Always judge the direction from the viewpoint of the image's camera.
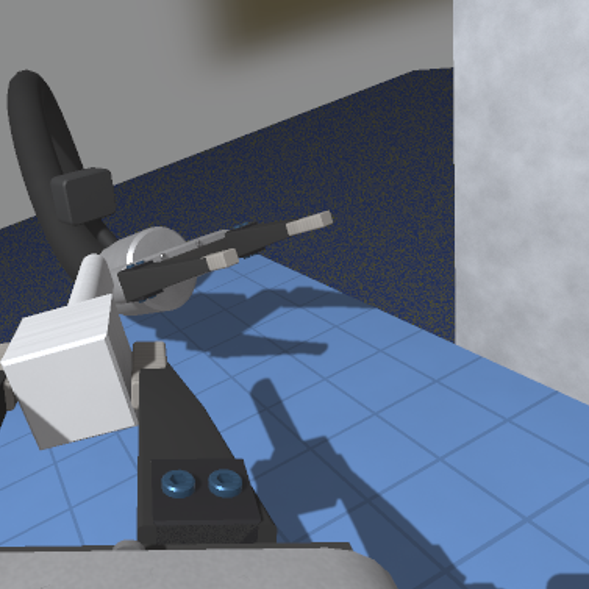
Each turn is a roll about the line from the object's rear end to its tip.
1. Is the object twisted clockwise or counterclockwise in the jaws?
Counterclockwise

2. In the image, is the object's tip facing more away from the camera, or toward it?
Away
